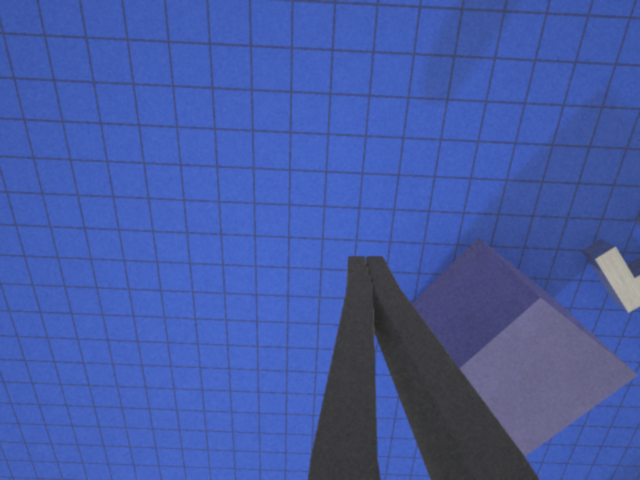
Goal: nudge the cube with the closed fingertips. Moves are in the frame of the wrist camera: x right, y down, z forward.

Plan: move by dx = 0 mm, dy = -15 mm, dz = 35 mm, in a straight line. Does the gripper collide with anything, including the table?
No

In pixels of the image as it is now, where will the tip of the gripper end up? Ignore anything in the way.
(356, 237)

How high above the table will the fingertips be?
19 mm

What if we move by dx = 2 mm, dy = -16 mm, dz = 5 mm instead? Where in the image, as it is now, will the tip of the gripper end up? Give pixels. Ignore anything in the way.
(367, 232)

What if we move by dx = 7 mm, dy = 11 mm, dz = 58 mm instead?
(364, 284)

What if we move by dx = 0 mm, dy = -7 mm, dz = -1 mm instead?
(365, 257)

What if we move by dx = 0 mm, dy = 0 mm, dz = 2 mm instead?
(364, 274)

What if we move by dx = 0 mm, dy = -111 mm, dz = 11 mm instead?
(361, 5)

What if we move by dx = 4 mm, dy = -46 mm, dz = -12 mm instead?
(379, 148)

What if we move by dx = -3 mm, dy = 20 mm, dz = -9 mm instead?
(360, 332)
